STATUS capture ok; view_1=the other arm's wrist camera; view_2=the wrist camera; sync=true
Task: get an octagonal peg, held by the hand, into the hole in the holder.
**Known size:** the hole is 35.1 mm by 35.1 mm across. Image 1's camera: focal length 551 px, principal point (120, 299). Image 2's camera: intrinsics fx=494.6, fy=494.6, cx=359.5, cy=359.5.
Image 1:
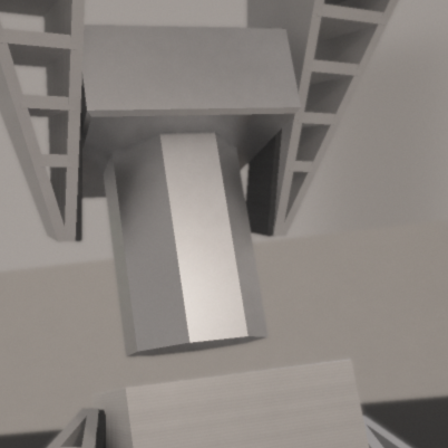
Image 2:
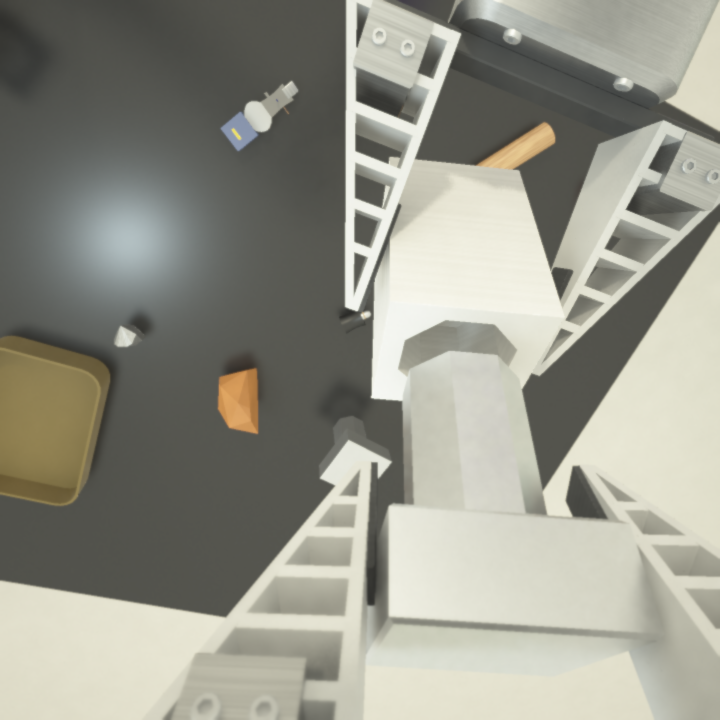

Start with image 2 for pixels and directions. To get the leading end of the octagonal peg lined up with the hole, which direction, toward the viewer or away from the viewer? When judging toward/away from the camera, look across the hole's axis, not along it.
Toward

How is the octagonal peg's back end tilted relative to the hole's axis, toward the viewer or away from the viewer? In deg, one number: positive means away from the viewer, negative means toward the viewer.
0
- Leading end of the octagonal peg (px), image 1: (195, 347)
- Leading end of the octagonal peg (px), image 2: (459, 387)
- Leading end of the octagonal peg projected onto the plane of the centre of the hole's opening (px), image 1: (200, 379)
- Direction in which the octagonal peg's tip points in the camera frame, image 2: [0.04, -0.77, 0.63]
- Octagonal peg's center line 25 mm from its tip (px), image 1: (181, 252)
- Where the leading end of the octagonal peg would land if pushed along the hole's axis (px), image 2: (456, 366)
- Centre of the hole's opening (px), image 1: (209, 378)
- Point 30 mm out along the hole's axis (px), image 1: (191, 260)
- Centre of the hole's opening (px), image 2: (455, 359)
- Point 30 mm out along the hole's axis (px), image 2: (464, 443)
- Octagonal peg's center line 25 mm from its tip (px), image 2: (466, 459)

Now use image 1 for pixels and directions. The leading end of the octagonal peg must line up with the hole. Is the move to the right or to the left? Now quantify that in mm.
Right, 2.2 mm

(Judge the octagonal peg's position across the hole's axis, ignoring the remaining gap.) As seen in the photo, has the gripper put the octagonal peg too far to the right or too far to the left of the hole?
It has put it too far to the left.
